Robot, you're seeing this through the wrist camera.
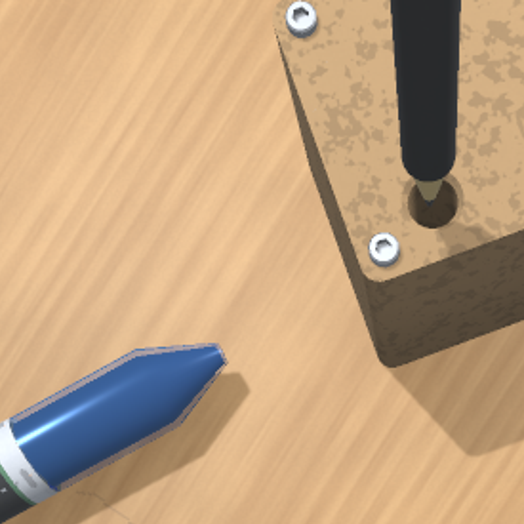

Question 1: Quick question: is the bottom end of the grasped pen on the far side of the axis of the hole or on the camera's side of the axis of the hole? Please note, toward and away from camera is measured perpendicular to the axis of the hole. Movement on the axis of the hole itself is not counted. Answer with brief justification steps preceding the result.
Bottom at (429, 204), hole at (432, 199)
Gap along the axis ≈ 2.1 mm
Pushed straight in, it lands at (429, 209)
Its miss has a component of 9.9 px towards the camera
Scale that way ≈ 5.08 px/mm
Offset = 9.9 / 5.08 = 1.9 mm
Final answer: camera's side
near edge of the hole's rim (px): (433, 225)
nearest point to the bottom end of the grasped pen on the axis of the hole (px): (432, 194)
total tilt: 0 degrees
